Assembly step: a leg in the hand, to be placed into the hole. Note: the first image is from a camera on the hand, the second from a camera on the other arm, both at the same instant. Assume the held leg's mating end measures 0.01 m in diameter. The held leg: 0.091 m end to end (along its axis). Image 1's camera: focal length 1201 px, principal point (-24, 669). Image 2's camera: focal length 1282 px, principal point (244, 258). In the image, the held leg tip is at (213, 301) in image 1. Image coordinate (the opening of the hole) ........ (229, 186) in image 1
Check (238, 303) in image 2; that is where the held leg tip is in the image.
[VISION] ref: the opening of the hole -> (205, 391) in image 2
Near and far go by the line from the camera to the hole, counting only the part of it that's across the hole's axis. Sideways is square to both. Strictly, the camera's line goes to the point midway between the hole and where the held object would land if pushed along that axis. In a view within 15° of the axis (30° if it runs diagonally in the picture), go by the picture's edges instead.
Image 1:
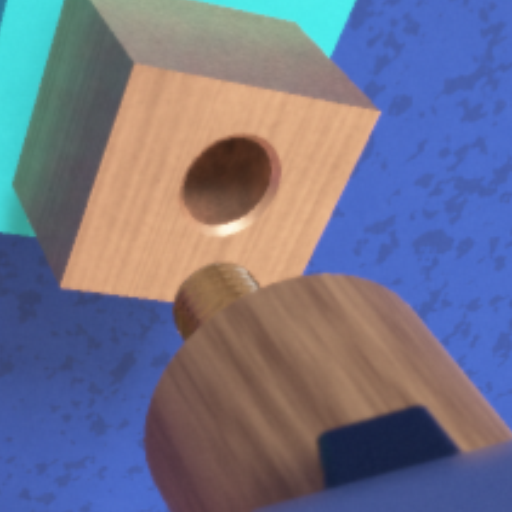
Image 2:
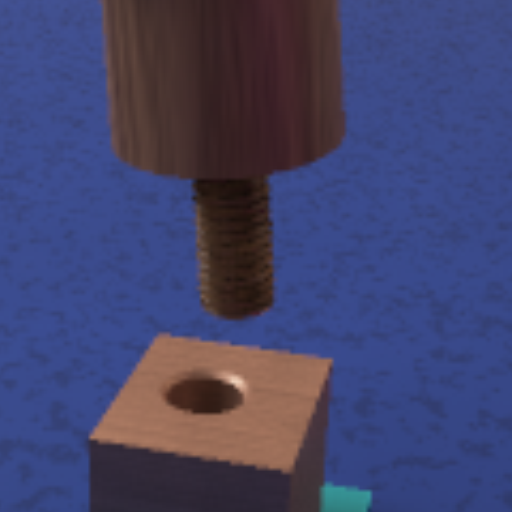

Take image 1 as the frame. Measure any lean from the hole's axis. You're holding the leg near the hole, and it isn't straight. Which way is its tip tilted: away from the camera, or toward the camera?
away

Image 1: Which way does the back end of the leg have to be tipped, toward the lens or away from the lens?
Away from the lens

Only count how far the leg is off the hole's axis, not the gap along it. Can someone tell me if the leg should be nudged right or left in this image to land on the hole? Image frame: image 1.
It should be nudged right.

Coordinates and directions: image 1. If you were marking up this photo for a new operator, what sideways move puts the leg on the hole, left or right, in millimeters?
Right, 8.3 mm
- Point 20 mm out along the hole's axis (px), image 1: (292, 274)
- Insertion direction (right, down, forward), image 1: [-0.20, -0.74, 0.64]
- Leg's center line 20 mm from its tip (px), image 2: (229, 160)
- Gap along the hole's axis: 17.5 mm
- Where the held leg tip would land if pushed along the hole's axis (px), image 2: (233, 418)
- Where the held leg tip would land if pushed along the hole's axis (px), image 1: (165, 223)
